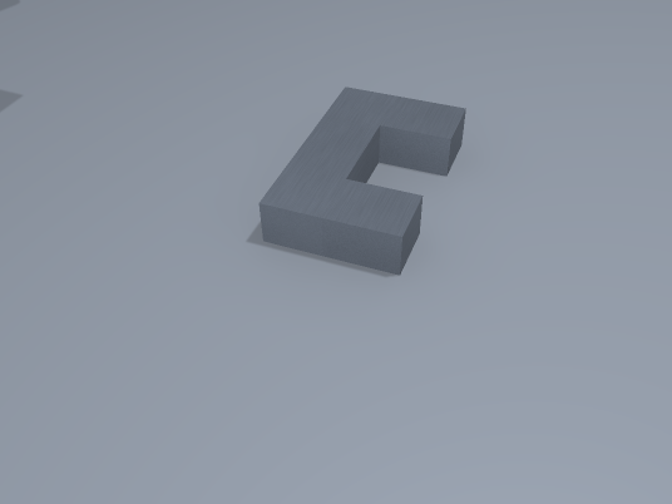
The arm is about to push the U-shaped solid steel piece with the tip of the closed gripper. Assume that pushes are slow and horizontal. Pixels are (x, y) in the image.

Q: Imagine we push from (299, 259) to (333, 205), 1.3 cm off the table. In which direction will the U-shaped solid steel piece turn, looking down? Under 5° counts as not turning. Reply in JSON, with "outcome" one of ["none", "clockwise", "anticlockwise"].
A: {"outcome": "none"}
